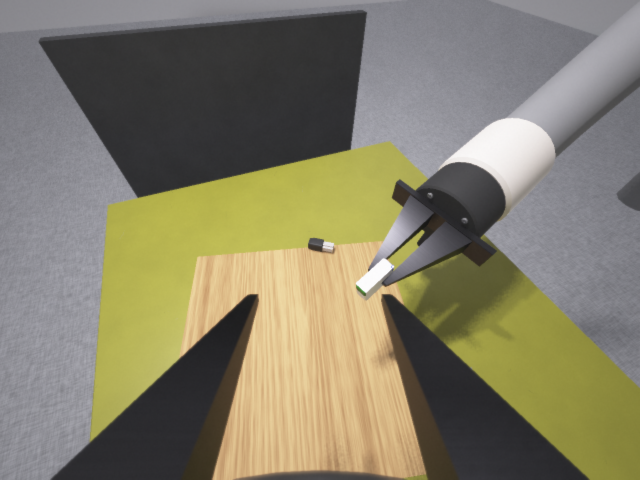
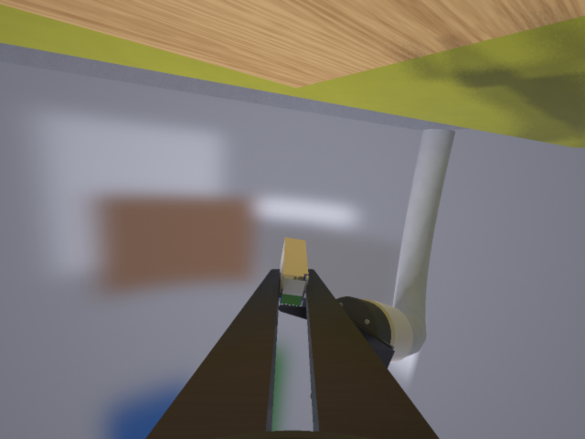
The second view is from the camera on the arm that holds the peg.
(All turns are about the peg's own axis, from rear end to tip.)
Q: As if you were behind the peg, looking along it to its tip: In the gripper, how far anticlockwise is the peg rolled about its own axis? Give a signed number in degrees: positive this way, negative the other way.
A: -9.5

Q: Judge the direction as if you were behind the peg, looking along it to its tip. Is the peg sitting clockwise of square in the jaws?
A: Yes

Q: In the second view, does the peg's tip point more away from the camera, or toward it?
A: Away

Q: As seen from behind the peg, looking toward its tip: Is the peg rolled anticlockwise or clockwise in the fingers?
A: Clockwise
